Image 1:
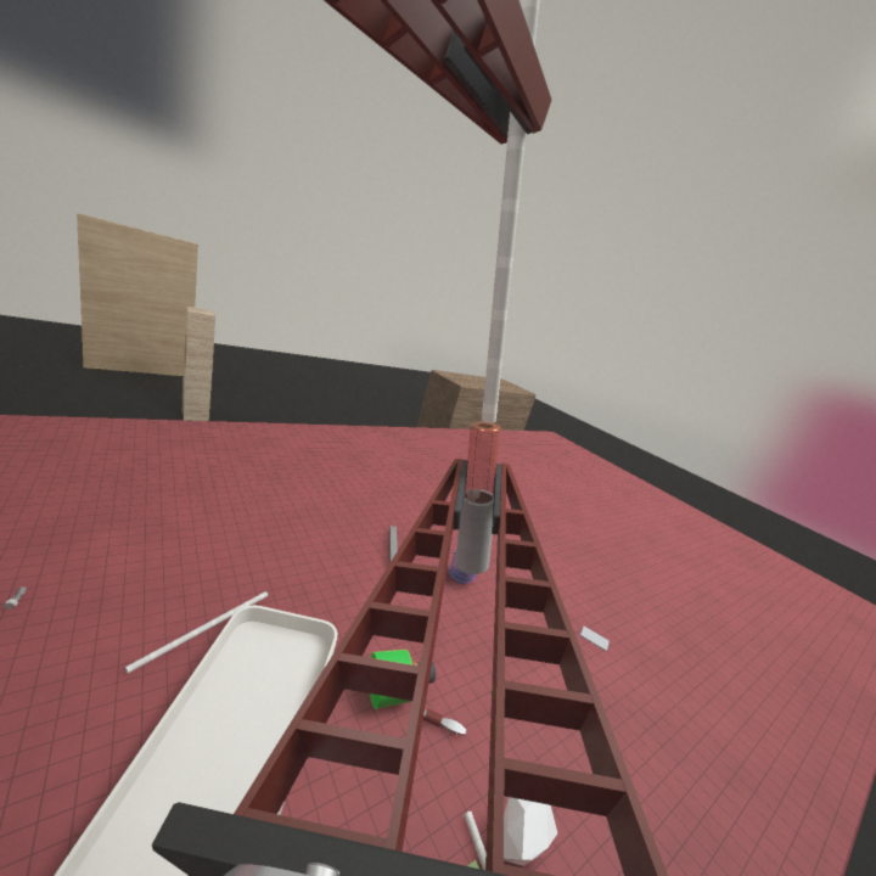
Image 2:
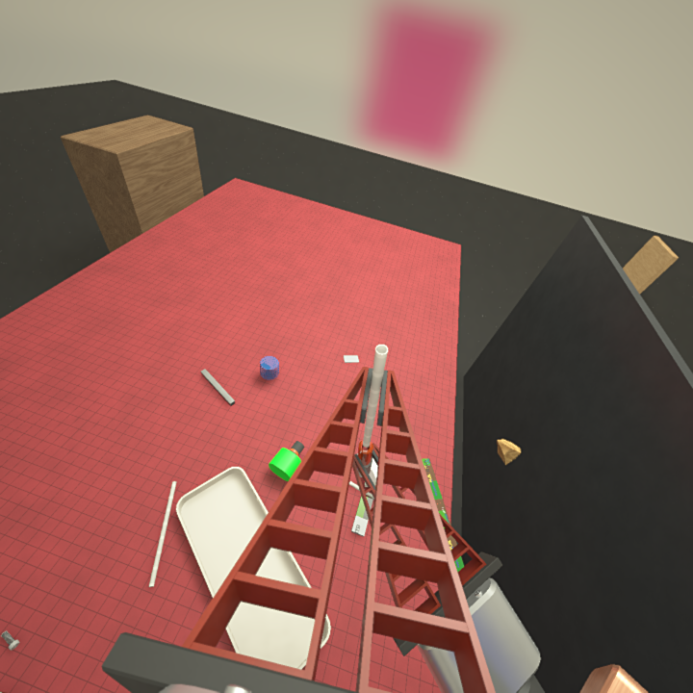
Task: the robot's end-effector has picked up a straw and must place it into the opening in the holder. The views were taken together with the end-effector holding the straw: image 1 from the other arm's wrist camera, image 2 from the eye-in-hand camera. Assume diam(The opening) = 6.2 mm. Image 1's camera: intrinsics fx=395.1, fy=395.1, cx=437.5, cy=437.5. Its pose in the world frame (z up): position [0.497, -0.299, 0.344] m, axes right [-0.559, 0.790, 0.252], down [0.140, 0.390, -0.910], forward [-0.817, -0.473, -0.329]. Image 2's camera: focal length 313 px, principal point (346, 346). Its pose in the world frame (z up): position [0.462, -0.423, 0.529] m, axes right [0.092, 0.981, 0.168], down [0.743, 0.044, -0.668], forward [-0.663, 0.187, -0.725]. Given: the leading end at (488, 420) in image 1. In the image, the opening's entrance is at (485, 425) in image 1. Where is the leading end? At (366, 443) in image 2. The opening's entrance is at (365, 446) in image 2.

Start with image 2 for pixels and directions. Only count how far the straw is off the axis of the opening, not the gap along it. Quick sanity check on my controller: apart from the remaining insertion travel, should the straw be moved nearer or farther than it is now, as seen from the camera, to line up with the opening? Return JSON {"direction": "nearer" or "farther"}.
{"direction": "nearer"}
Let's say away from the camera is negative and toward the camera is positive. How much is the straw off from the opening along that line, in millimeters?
-1.6 mm
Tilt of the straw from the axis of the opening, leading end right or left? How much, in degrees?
0°
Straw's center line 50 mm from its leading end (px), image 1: (502, 284)
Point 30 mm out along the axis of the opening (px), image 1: (493, 347)
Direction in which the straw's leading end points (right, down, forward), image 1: [-0.05, 0.94, 0.32]
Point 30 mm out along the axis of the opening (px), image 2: (367, 432)
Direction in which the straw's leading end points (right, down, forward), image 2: [0.00, 0.59, 0.81]
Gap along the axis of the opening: 1.8 mm
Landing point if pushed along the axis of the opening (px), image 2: (366, 444)
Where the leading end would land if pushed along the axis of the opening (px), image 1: (488, 425)
